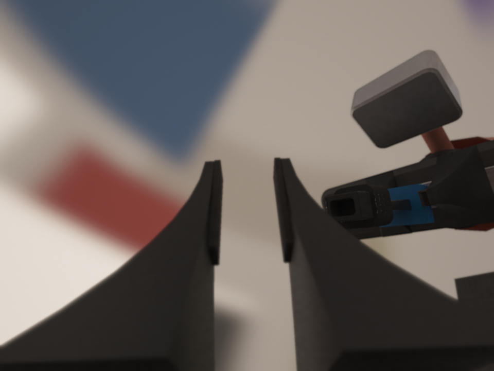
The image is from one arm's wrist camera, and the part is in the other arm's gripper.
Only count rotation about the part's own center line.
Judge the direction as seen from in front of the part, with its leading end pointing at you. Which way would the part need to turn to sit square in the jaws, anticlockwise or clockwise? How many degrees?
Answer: 4.7° anticlockwise
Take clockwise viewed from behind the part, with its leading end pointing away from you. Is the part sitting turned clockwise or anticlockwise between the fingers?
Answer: Anticlockwise
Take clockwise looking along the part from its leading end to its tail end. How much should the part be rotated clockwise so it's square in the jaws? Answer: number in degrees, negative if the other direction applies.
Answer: -4.7
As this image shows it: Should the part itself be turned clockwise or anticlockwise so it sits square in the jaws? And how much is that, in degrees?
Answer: 4.7° anticlockwise
